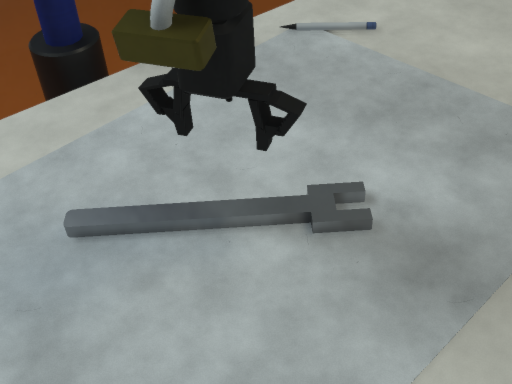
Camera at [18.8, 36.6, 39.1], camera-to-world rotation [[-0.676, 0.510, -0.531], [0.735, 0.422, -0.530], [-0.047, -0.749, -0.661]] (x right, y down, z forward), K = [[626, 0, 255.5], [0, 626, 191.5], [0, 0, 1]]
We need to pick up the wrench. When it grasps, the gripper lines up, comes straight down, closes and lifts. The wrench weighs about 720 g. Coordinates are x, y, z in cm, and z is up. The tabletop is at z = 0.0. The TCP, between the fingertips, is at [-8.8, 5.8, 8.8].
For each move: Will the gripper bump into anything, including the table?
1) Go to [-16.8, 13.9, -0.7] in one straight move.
Yes
